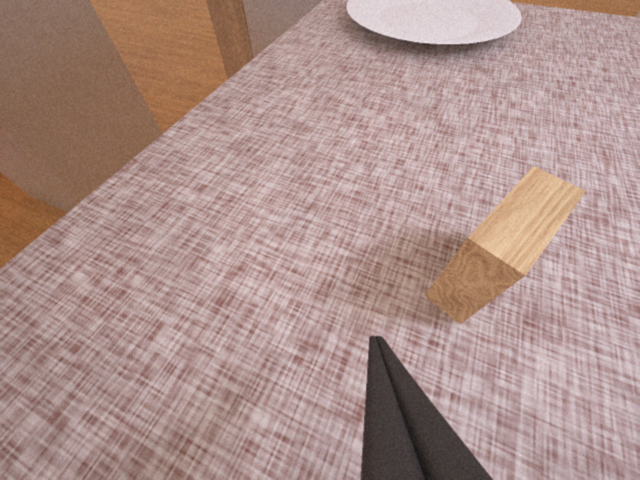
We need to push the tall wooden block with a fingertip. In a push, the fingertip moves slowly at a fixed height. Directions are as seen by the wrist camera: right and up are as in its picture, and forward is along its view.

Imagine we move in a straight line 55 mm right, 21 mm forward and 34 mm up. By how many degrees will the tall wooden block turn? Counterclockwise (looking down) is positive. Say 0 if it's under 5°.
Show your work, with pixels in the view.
The push goes from (375, 342) to (484, 252).
In the view, it goes mostly right.
The center of mass is at (494, 249). Projected to the push's height, it's at (520, 223).
The push's line passes through the center of mass.
Pushing right, through the center of mass, slides it with almost no turn.
Answer: 0

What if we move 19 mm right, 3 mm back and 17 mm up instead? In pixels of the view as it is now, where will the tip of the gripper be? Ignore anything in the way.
(427, 300)

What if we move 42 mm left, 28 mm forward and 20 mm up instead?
(276, 280)

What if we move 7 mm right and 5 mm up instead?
(392, 328)
